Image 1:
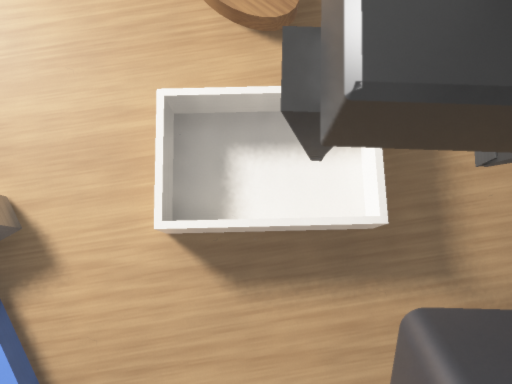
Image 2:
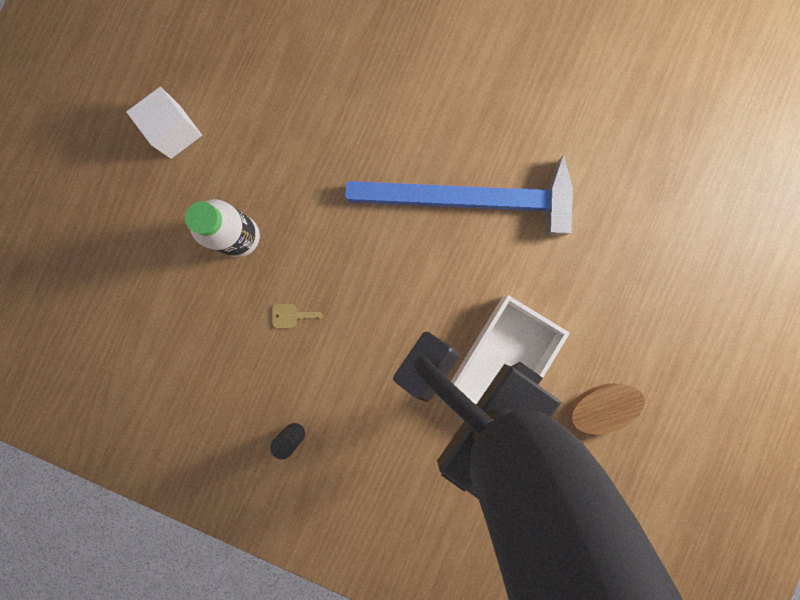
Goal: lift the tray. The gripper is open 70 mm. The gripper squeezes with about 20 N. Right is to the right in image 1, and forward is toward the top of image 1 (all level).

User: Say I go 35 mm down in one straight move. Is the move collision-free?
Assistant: Yes
